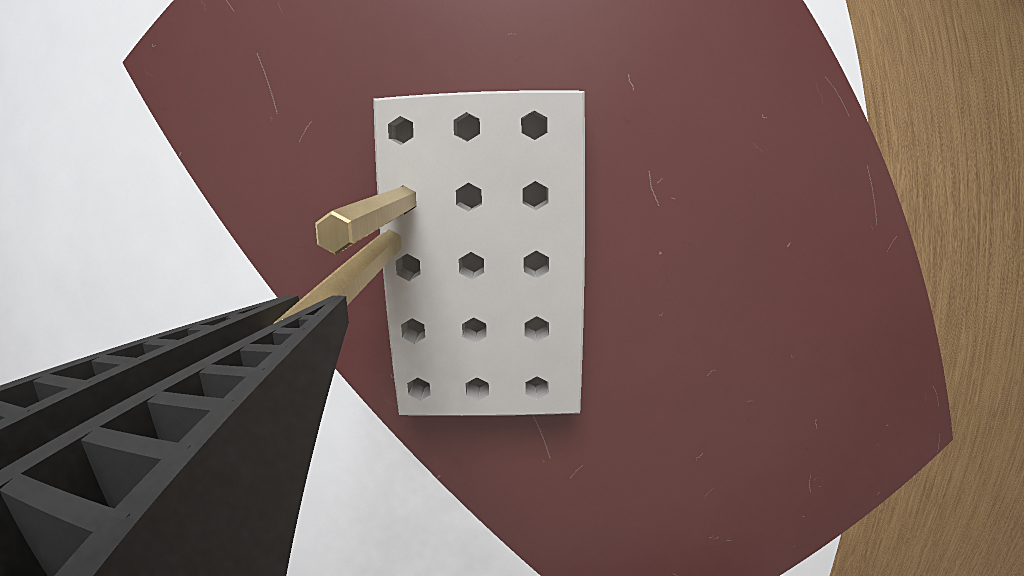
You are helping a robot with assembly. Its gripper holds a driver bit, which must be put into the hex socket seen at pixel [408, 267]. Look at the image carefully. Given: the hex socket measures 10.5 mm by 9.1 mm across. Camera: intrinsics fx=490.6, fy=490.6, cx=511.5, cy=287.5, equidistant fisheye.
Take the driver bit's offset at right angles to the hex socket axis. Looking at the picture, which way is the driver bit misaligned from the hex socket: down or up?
Up
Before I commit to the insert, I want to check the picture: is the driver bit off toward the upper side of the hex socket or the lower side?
It's off toward the upper side in the picture.
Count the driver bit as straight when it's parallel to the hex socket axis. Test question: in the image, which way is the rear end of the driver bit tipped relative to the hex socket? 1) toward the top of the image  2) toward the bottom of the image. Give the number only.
2
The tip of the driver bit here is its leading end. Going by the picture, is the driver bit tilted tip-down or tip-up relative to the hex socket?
tip-up
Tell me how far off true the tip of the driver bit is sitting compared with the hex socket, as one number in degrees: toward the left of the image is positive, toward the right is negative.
-2°
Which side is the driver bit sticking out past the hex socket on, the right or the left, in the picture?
left
